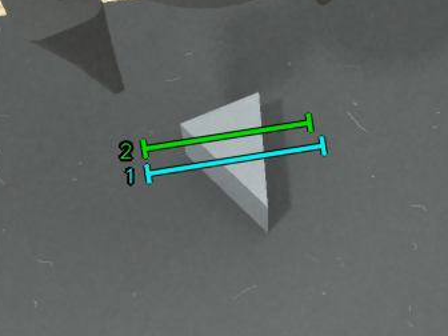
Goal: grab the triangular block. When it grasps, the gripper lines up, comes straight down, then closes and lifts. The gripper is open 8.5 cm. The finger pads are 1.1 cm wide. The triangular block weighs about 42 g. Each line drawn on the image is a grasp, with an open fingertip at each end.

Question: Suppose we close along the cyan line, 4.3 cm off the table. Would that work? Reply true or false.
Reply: false
